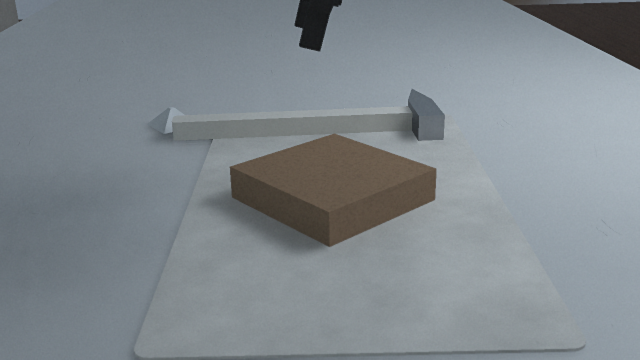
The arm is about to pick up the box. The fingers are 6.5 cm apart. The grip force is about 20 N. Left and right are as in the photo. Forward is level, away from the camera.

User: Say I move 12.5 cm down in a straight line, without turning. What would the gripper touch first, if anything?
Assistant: The box
